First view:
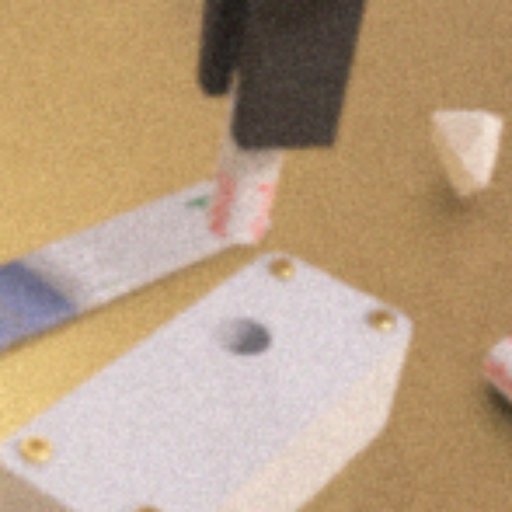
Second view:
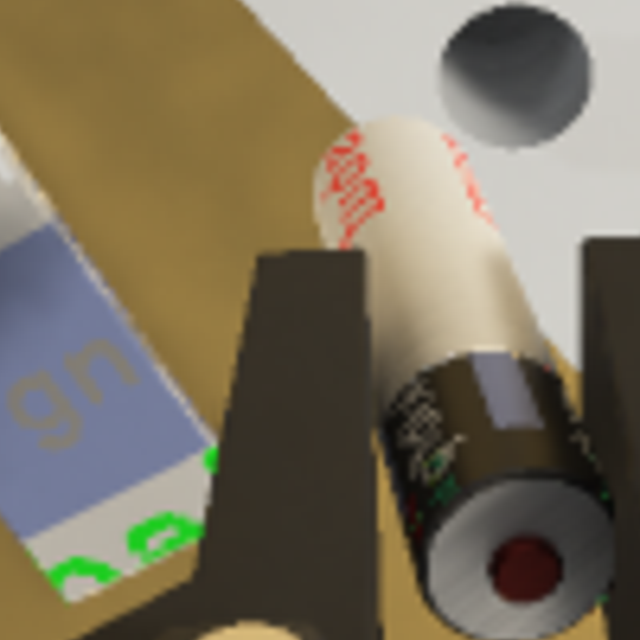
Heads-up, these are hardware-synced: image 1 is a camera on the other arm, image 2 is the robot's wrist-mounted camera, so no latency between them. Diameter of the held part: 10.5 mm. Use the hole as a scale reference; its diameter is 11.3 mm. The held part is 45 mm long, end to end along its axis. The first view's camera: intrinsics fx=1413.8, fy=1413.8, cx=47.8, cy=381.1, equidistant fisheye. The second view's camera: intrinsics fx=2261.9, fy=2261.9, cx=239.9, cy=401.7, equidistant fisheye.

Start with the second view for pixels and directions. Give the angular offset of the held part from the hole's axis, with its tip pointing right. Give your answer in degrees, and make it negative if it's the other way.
-7
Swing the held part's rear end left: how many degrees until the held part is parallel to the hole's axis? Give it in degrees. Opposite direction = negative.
7
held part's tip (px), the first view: (234, 225)
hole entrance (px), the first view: (240, 335)
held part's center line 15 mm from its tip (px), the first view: (249, 158)
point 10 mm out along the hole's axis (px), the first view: (249, 289)
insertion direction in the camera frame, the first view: [-0.07, 0.77, 0.64]
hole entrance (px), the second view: (515, 77)
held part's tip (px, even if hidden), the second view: (391, 188)
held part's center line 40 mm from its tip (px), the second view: (507, 518)
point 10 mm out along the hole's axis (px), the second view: (526, 131)
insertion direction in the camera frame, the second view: [0.03, -0.50, 0.87]
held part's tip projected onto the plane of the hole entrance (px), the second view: (385, 91)
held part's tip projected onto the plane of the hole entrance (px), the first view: (220, 303)
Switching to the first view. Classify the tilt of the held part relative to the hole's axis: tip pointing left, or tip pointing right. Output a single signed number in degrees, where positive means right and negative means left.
-2
